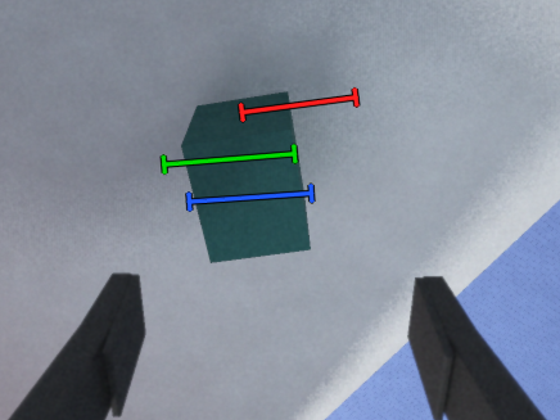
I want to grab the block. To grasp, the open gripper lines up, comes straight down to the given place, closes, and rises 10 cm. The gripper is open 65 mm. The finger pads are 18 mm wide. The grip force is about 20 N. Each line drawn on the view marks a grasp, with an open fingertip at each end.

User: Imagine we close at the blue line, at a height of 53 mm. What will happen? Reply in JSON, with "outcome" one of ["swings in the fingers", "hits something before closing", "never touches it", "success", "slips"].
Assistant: {"outcome": "success"}
